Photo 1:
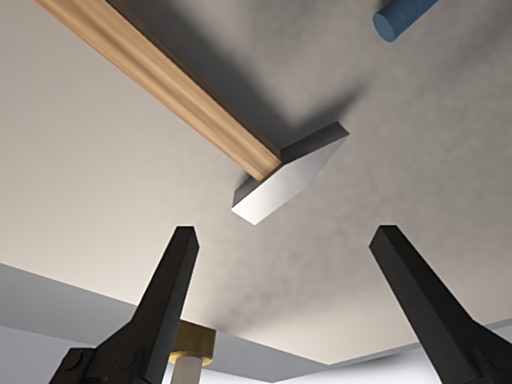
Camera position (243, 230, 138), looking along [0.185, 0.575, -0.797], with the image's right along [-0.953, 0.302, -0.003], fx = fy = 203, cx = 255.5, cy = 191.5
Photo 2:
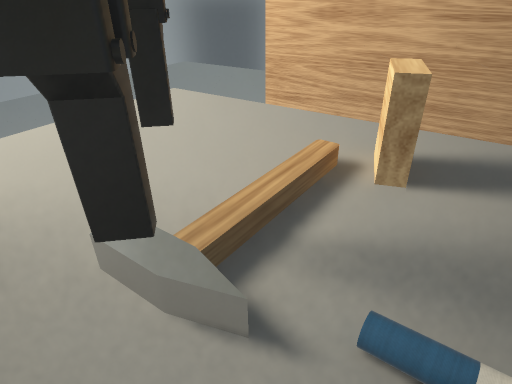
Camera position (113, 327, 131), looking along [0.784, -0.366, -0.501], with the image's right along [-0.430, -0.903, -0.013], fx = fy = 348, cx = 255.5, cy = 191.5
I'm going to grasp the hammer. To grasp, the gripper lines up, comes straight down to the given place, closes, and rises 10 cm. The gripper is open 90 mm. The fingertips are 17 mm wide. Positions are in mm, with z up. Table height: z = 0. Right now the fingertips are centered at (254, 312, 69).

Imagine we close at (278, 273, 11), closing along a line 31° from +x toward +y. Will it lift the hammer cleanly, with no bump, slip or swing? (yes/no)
yes
